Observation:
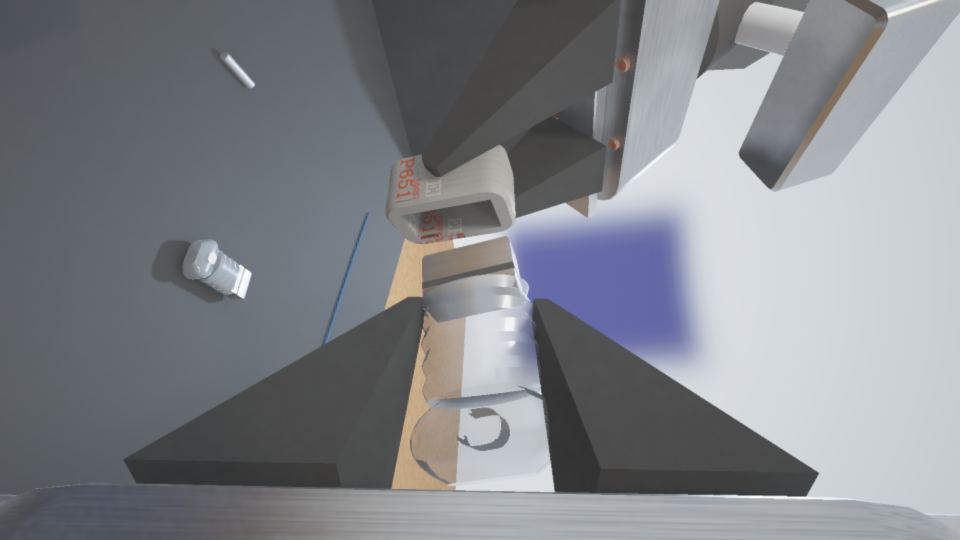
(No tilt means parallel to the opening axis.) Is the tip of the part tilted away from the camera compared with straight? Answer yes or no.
yes
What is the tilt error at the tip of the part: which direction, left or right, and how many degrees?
Left, 5°
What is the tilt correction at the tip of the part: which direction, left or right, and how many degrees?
Right, 5°
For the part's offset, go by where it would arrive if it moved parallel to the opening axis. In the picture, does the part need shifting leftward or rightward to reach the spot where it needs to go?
It needs shifting leftward.
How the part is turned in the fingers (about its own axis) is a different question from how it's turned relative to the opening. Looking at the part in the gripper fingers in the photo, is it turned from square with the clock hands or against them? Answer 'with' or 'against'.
against
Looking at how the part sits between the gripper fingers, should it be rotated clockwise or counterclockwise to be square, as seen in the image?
Clockwise
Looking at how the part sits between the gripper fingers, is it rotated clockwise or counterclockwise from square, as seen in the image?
Counterclockwise
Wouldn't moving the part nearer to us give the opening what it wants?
No
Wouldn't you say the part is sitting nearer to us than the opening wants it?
Yes
